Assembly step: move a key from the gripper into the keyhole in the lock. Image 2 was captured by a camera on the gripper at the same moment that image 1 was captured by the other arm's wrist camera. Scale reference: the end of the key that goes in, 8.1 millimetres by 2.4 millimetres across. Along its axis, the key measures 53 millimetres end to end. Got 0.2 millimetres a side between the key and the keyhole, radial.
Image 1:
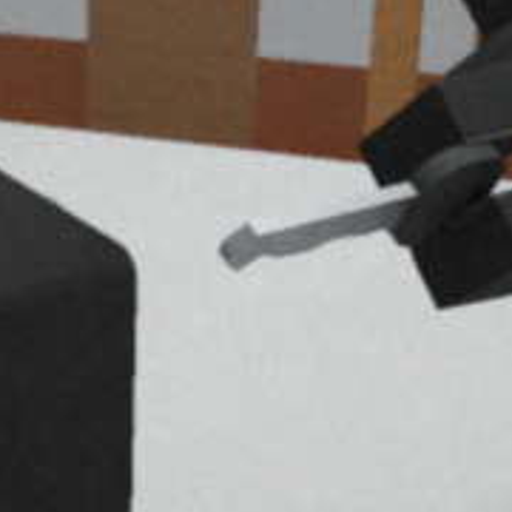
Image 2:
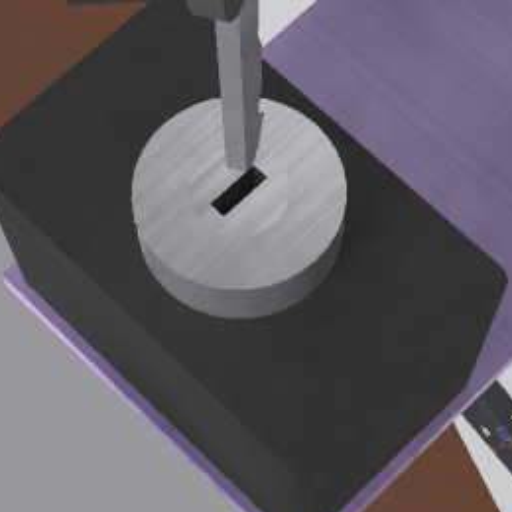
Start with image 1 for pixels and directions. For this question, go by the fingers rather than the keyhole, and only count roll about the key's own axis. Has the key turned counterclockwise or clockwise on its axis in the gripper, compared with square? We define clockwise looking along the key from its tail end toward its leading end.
clockwise

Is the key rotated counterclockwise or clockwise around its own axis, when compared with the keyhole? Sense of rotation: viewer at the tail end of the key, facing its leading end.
counterclockwise

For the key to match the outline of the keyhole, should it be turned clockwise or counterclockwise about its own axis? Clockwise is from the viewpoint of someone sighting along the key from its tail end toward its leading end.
clockwise

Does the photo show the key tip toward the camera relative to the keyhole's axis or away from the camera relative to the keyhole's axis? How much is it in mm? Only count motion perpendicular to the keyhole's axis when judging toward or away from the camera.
7.9 mm toward

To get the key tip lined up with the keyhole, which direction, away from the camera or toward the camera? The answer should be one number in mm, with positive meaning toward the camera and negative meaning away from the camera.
-7.9

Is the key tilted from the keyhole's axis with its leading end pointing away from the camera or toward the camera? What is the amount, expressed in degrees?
0°

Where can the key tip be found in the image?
[224, 252]

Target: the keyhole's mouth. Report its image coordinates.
[48, 303]

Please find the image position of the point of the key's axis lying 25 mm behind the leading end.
[359, 217]

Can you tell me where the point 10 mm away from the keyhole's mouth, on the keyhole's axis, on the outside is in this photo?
[114, 286]

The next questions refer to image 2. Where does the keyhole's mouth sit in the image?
[238, 190]

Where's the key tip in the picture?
[246, 153]

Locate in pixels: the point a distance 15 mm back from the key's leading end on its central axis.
[242, 80]

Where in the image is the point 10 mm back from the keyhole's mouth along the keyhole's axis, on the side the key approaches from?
[236, 152]

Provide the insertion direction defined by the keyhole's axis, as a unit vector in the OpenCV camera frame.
[0.01, 0.27, 0.96]

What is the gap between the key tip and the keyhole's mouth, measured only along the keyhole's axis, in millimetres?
23.2

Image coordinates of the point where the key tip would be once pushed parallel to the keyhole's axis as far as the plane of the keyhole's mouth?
[250, 242]

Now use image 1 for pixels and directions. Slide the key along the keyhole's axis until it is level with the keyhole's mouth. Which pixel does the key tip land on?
[75, 291]

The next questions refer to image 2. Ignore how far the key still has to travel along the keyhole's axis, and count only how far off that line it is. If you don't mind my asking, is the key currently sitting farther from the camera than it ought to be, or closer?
closer
